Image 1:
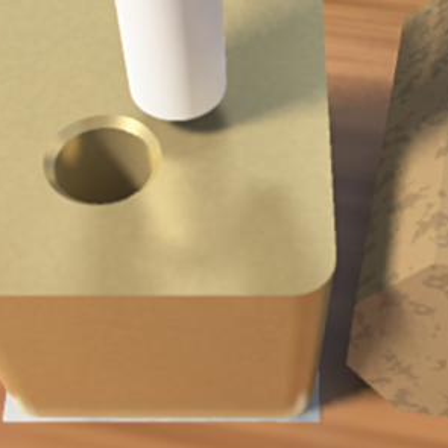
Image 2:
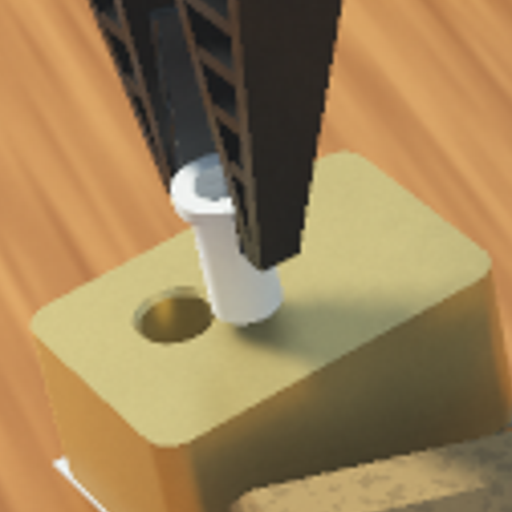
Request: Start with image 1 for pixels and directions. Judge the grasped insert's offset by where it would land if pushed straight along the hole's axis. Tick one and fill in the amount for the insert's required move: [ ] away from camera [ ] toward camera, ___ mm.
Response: Toward camera, 5 mm

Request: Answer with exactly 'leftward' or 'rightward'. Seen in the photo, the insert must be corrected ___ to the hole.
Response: leftward
